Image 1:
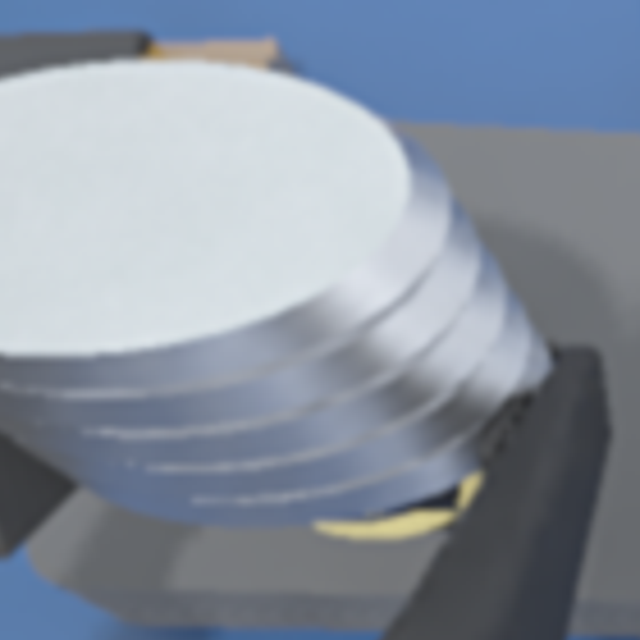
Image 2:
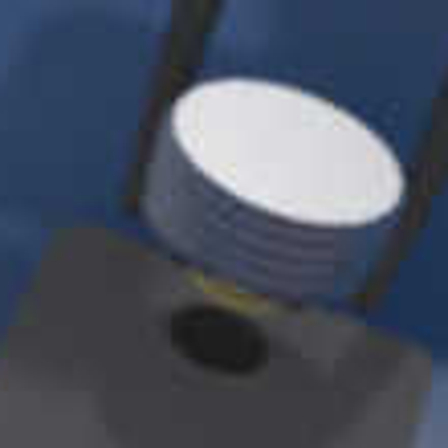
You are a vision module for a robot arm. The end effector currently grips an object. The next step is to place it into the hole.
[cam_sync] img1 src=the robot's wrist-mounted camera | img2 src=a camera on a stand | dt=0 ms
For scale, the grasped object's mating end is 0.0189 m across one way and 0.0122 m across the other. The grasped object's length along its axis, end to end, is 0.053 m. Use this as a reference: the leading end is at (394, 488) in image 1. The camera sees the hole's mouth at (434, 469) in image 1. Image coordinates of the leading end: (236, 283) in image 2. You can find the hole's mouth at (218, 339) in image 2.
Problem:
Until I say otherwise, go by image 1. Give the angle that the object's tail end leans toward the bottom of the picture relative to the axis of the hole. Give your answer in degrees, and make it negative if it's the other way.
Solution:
-3
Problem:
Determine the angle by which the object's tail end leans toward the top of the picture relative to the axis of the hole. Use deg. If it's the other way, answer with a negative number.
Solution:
3
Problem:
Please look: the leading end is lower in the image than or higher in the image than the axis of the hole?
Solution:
Lower
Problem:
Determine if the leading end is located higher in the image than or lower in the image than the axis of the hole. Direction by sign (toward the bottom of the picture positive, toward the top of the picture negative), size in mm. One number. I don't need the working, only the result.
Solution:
5.8
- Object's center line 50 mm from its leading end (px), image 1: (127, 220)
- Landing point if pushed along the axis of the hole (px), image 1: (424, 522)
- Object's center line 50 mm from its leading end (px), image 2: (285, 158)
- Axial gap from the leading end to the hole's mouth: 11.4 mm
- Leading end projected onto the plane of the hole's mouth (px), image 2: (230, 313)
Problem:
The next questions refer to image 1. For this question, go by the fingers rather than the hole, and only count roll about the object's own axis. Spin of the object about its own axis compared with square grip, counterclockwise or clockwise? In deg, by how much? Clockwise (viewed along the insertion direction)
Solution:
Counterclockwise, 1°
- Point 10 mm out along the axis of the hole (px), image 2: (223, 313)
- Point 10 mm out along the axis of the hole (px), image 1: (409, 437)
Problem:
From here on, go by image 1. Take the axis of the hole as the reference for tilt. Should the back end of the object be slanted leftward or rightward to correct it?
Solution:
It should be slanted rightward.
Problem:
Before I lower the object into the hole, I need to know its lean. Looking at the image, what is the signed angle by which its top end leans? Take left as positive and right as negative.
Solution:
5°
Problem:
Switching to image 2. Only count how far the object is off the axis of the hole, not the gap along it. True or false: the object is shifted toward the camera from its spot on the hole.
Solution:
False
